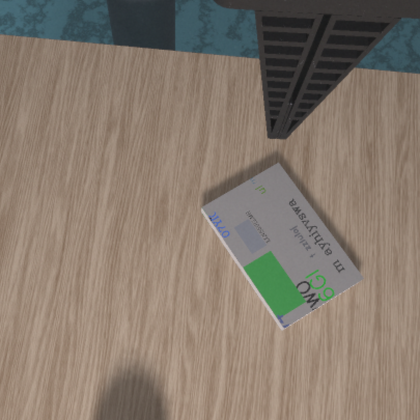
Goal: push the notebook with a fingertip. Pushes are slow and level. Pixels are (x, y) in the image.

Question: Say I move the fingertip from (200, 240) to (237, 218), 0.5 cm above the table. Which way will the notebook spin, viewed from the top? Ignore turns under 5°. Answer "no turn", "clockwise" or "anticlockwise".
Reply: clockwise
